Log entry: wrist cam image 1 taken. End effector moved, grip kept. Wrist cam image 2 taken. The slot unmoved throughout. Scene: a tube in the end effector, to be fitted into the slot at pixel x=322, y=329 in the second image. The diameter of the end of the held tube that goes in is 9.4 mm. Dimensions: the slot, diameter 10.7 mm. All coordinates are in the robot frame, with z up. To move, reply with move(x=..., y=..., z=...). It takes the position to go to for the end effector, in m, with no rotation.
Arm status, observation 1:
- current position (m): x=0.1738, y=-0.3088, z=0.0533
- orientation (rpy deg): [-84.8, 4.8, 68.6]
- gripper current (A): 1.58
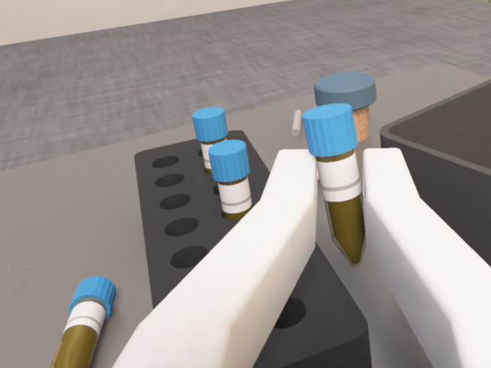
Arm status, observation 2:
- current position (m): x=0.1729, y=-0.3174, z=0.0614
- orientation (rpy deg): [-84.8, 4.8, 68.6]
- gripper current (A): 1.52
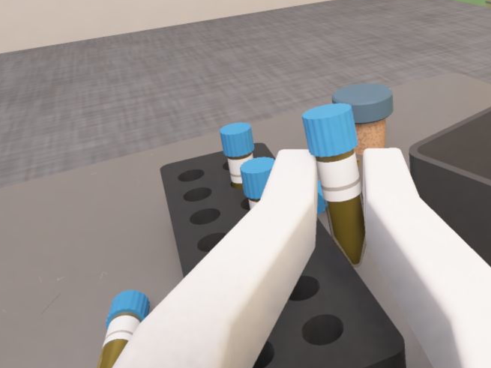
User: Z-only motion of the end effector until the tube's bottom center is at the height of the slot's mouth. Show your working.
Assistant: Now at x=0.1729, y=-0.3174, z=0.0614
Move by x=0.0000, y=0.0000, z=-0.0148
x: 0.1729 + 0.0000 = 0.1729
y: -0.3174 + 0.0000 = -0.3174
z: 0.0614 - 0.0148 = 0.0466
Answer: move(x=0.1729, y=-0.3174, z=0.0466)

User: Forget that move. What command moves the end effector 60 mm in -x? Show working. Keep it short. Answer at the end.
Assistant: Now at x=0.1729, y=-0.3174, z=0.0614
Move by x=-0.0600, y=0.0000, z=0.0000
x: 0.1729 - 0.0600 = 0.1129
y: -0.3174 + 0.0000 = -0.3174
z: 0.0614 + 0.0000 = 0.0614
Answer: move(x=0.1129, y=-0.3174, z=0.0614)

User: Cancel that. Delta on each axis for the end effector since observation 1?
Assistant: x=-0.0009, y=-0.0086, z=0.0081
